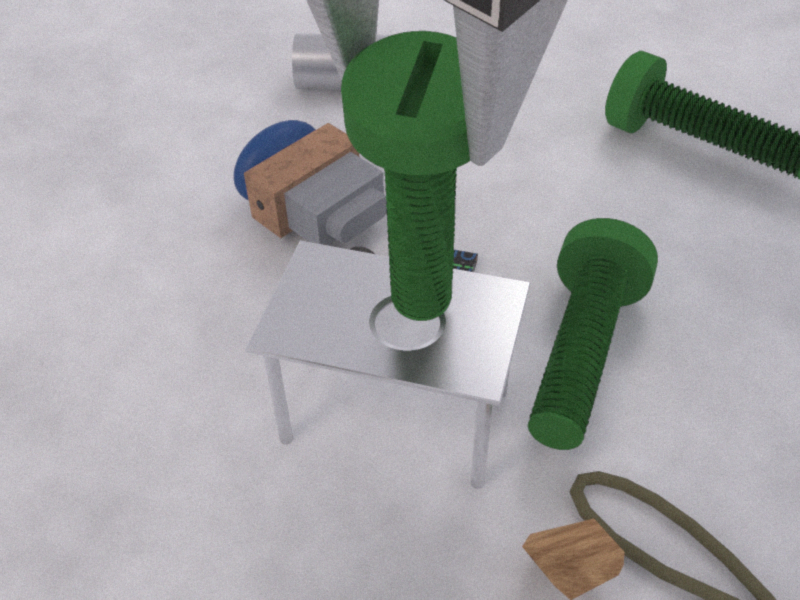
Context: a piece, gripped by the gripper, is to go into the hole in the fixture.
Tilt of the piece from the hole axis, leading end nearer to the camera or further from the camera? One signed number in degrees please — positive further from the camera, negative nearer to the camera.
9
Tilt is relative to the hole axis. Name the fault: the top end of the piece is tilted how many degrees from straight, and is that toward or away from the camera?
9 degrees toward the camera
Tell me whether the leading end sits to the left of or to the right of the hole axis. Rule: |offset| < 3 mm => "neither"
right
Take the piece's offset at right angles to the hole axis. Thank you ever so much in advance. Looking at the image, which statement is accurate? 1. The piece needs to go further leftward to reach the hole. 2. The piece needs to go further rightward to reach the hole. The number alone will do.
1
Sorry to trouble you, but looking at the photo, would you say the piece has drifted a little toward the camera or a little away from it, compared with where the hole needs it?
away
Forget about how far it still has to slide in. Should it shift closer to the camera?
Yes
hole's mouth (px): [407, 320]
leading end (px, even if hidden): [421, 297]
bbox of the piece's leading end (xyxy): [393, 274, 449, 320]
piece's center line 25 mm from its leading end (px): [421, 250]
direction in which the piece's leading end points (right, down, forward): [0.03, 0.56, 0.83]
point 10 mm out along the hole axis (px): [407, 299]
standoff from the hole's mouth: 5.1 mm
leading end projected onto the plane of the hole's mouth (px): [421, 307]
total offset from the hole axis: 7.3 mm
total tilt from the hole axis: 9°
